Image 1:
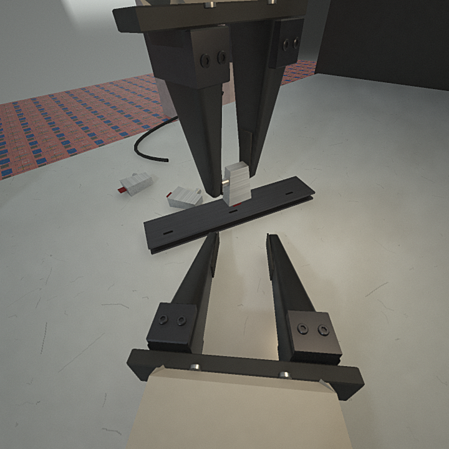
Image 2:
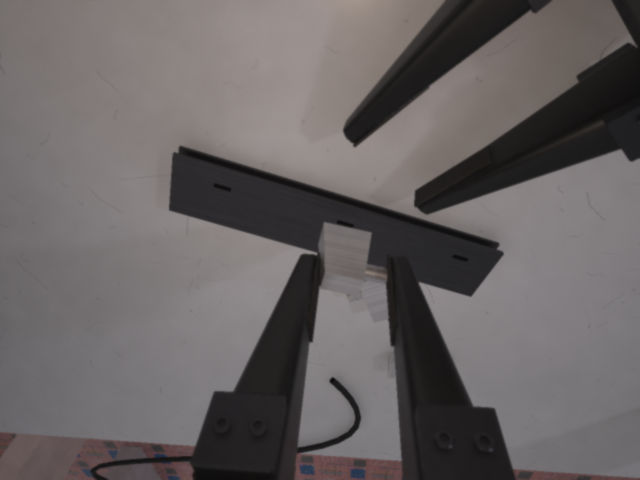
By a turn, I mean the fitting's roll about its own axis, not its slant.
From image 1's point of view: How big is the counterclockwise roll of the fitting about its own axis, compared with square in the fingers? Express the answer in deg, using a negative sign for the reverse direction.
-13
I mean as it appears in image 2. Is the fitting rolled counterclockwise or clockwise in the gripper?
clockwise
